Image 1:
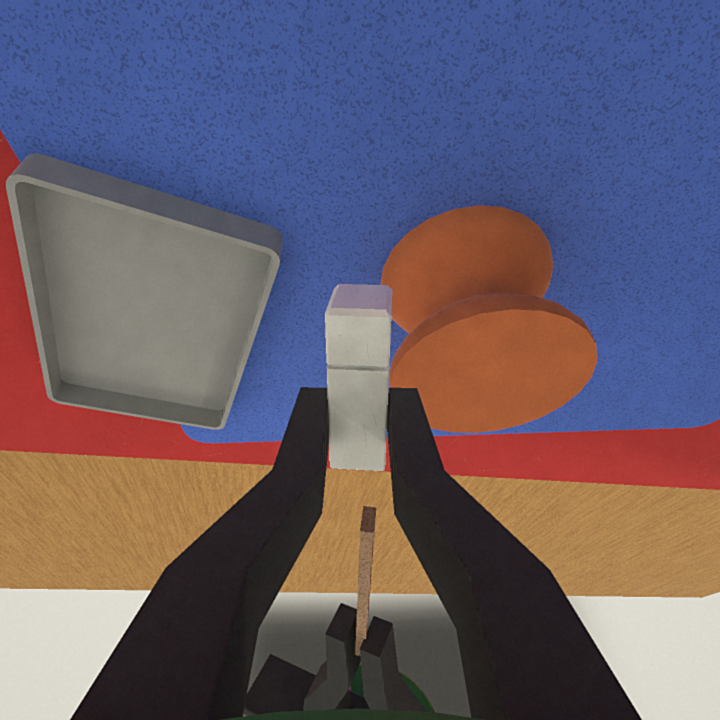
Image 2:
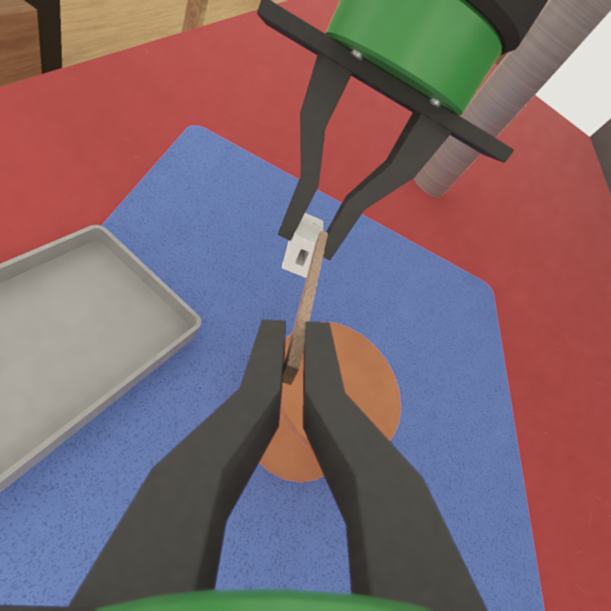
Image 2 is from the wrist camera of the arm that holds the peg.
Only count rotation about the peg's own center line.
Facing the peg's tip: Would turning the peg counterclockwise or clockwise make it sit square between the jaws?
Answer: Clockwise

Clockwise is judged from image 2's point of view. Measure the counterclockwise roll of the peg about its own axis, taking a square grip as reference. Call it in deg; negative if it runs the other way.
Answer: -16.1
